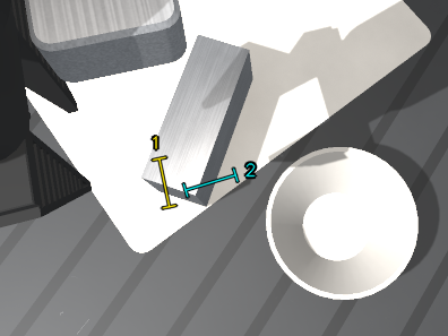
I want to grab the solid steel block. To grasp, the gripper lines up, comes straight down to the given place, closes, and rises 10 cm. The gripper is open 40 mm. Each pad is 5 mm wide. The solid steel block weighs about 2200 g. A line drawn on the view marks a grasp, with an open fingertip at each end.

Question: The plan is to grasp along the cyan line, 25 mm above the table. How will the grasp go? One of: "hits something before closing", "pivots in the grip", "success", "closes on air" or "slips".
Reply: hits something before closing
